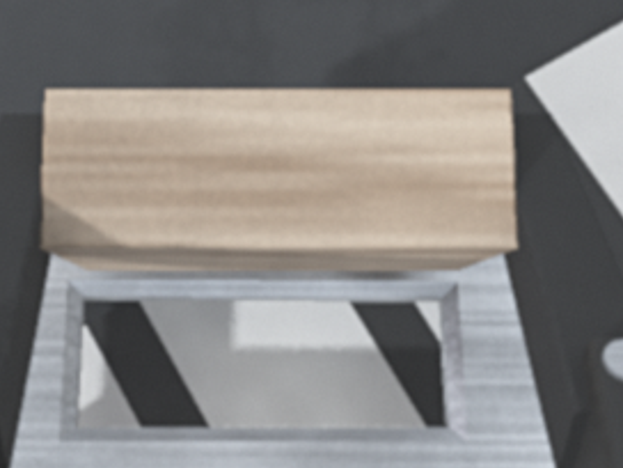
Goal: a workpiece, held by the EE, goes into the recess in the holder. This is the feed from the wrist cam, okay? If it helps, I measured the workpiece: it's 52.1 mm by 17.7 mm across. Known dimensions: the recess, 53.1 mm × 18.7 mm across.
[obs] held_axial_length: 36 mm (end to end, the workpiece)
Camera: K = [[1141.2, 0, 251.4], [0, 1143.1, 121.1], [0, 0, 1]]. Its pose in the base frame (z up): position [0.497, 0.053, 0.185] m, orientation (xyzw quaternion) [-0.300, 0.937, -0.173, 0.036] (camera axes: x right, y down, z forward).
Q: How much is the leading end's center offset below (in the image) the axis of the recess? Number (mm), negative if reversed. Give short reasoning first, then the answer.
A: Leading end at (272,207), recess at (264,359)
Gap along the axis ≈ 9.0 mm
Pushed straight in, it lands at (269,223)
Its miss has a component of 135.4 px toward the top of the picture
Scale that way ≈ 6.8 px/mm
Offset = 135.4 / 6.8 = 19.9 mm
=> -19.9

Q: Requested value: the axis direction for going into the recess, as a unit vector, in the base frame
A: [0.00, 0.00, -1.00]

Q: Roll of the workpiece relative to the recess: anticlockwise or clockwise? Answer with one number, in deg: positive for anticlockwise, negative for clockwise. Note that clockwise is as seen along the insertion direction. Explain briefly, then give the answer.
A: Across its leading end, its midline runs from (88,207) to (457,207)
Matched to the recess, that would run from (88,207) to (457,207)
So it's rolled about 0°
=> 0

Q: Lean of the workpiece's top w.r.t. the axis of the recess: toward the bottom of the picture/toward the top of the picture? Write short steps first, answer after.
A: Leading end at (272,207)
30 mm back along its center line: (277,175)
If it were straight, that would be at (286,136)
The difference has a component of 38.3 px toward the bottom of the picture
At about 8.18 px/mm, that's 38.3 / 8.18 = 4.7 mm
Its top leans asin(4.7 / 30) = 9° that way, so its leading end points toward the top of the picture
=> down

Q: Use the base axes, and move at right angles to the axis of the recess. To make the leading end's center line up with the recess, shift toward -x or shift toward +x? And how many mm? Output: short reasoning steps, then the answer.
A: Move to the right ≈ -0.8 mm, along [-0.82, -0.58, 0.00]
Move toward the bottom of the picture ≈ 19.9 mm, along [-0.58, 0.82, 0.00]
x: -0.8 × -0.82 + 19.9 × -0.58 = -10.9 mm
=> -x, 10.9 mm

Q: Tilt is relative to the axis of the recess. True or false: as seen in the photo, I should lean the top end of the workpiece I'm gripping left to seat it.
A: False

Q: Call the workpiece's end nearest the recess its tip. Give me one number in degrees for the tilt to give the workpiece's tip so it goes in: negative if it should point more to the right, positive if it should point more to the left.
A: +2°

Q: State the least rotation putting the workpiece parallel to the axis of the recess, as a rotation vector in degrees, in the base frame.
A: [9, 3, 0]

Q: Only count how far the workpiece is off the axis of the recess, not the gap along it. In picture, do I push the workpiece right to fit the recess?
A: No

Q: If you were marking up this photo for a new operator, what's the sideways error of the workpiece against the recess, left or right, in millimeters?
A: Right, 0.8 mm
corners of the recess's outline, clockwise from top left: (80,293), (445,294), (453,426), (74,426)
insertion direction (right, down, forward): [-0.04, 0.35, 0.94]
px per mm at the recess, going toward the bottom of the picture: 7.1
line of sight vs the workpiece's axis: 7°
